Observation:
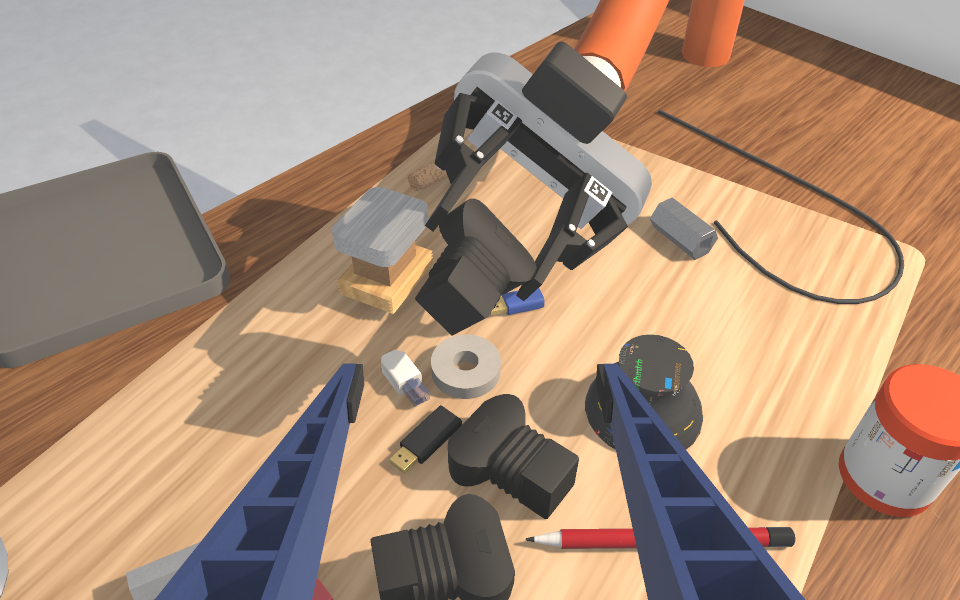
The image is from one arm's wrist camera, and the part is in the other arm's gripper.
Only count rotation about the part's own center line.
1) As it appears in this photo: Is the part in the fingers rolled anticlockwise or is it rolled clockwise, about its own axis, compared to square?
Clockwise
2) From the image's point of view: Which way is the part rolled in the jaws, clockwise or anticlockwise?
Clockwise
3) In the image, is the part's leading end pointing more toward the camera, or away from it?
Toward
